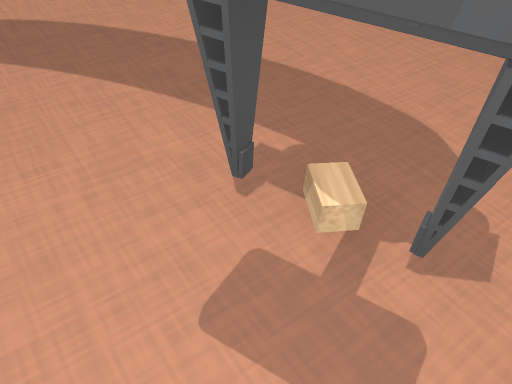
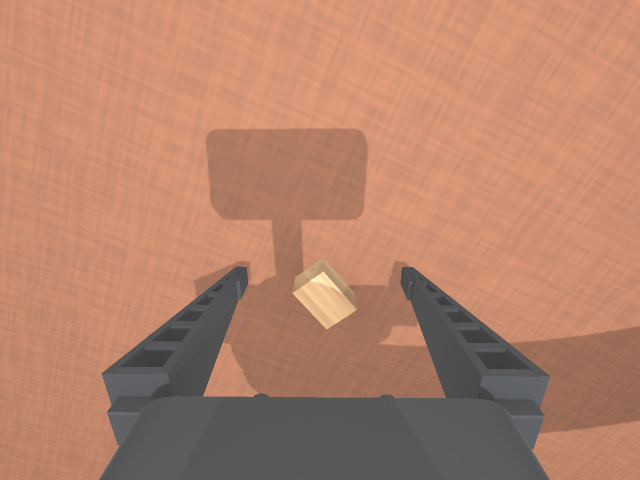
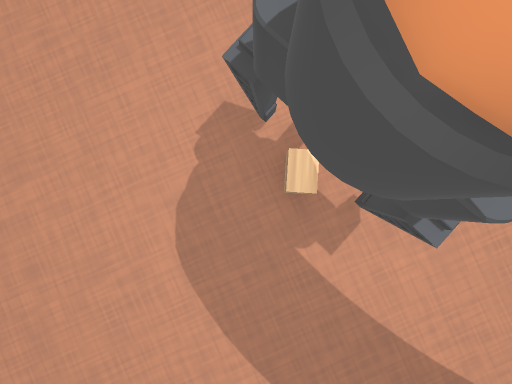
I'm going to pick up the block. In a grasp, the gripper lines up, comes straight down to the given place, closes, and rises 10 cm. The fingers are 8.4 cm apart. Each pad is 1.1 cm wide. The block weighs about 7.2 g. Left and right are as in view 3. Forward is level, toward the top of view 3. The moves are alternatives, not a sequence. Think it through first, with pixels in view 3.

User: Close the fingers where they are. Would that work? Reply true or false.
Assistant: Open fingertips: (270, 117) and (358, 196)
Their height above the table: 1.4 cm
Way in: clear.
The fingers overlap it by 0.4 cm from their tips.
They meet a corner or a slope.
That's too steep for friction to hold.
Answer: false

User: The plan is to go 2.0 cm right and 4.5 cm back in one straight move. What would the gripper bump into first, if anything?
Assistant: Path of the gripper's tip: (314, 156) to (343, 219)
Height above the table: 1.4 cm to 1.4 cm
After 2.8 cm, a finger hits the block at (289, 148).
Answer: The block

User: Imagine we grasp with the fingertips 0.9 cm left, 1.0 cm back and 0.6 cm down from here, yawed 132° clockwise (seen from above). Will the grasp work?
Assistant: Open fingertips: (244, 177) and (358, 165)
Their height above the table: 0.8 cm
Way in: clear.
The fingers overlap it by 1.1 cm from their tips.
Width at the pads: 2.2 cm
Once gripped, the pads press on it about 5° from head-on.
Weight: about 7.2 g
Center of mass: (301, 172), 0.1 cm horizontally from the middle of where it's gripped
The pads can hold that.
Answer: Yes.

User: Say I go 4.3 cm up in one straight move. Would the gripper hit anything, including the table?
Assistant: Path of the gripper's tip: (314, 156) to (328, 145)
Height above the table: 1.4 cm to 5.8 cm
Nothing is in the way.
Answer: No.

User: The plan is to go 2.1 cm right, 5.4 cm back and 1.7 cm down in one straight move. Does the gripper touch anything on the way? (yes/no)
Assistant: Path of the gripper's tip: (314, 156) to (339, 230)
Height above the table: 1.4 cm to -0.3 cm
After 2.9 cm, a finger hits the block at (289, 148).
Answer: yes
